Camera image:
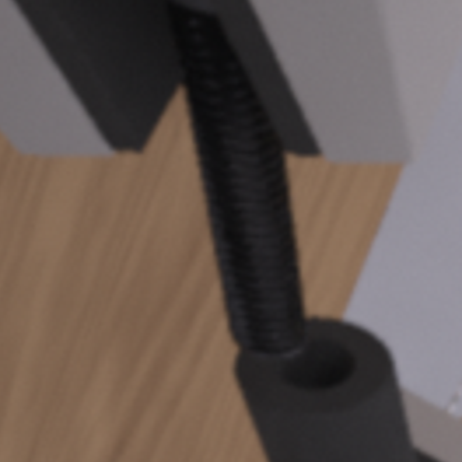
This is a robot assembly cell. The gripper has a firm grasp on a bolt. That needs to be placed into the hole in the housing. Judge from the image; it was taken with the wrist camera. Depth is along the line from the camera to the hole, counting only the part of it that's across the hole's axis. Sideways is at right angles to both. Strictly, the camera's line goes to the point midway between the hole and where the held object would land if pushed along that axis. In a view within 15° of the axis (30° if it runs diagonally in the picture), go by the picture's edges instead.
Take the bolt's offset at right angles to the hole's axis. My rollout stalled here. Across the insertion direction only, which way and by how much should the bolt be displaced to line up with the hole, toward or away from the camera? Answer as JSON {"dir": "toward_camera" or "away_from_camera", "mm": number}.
{"dir": "away_from_camera", "mm": 1}

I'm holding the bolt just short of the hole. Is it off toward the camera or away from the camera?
It's off toward the camera.

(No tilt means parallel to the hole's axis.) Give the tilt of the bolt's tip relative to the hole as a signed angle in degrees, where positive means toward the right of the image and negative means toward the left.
-7°

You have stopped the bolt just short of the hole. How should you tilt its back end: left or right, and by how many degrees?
Left, 7°

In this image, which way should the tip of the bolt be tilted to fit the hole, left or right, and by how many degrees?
Right, 7 degrees

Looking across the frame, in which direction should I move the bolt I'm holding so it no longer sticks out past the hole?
To the right.

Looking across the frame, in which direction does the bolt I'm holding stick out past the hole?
To the left.

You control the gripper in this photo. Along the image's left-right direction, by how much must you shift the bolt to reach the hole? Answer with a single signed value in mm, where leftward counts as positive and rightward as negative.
-3 mm
